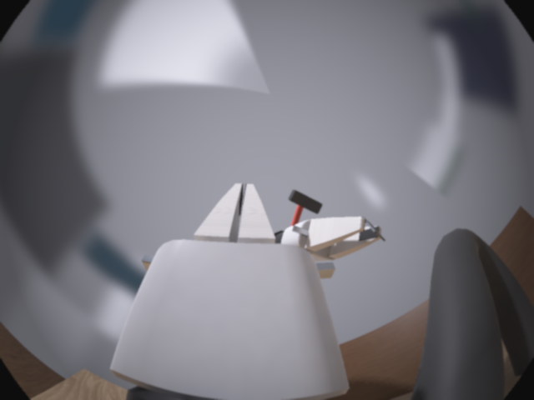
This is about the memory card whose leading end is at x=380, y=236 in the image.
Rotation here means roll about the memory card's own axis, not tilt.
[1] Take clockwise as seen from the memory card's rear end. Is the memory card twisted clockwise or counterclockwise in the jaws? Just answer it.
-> Counterclockwise

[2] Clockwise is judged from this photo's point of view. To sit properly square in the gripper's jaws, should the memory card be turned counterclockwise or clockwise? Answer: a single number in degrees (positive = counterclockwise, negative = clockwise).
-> 11
